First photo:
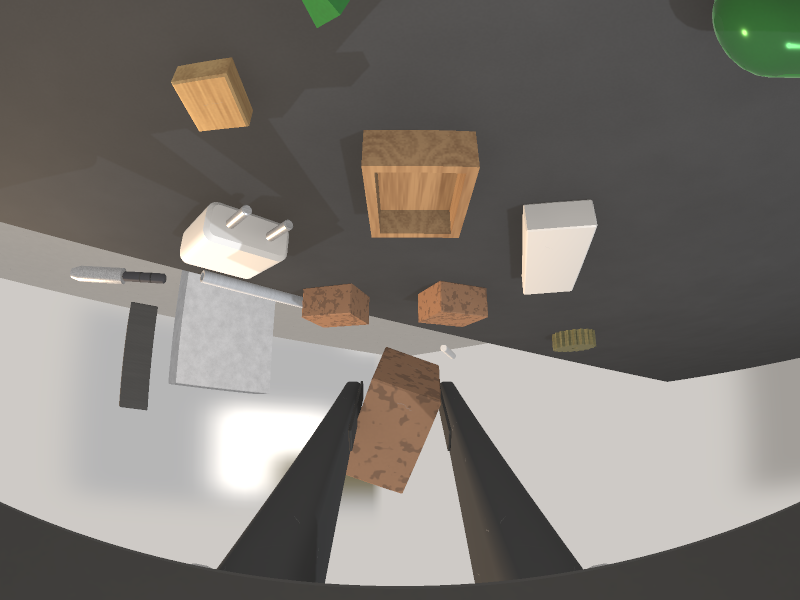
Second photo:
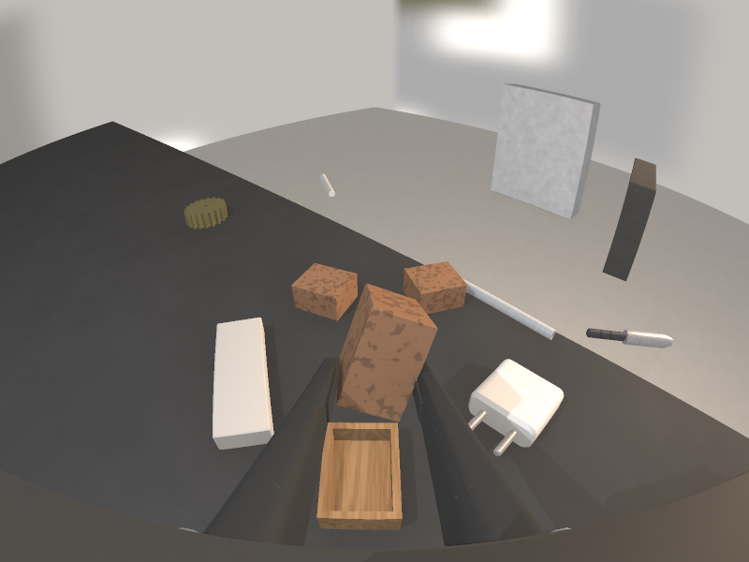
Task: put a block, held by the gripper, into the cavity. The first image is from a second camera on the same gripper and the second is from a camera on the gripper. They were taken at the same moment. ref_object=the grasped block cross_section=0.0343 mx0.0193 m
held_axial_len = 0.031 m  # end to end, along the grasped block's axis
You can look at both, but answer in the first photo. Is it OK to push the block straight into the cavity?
No. Swing the block's back end 20 degrees right and 25 degrees toward the camera, pivoting on its leading end. Move the block 3.0 mm right. Then slide it straight in.
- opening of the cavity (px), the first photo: (417, 207)
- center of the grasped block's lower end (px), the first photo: (410, 370)
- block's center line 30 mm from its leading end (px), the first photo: (378, 452)
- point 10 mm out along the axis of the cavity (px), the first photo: (418, 233)
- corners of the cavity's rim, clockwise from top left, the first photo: (374, 172), (466, 173), (450, 233), (380, 233)
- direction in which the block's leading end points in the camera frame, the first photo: [0.33, -0.93, -0.16]
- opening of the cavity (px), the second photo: (360, 467)
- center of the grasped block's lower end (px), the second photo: (365, 389)
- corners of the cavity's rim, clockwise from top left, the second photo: (332, 428), (390, 428), (393, 511), (326, 510)
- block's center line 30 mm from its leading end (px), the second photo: (396, 306)
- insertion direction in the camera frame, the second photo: [0.00, 0.82, 0.57]
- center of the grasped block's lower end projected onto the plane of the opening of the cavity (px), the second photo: (367, 467)
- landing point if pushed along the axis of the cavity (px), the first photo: (409, 207)
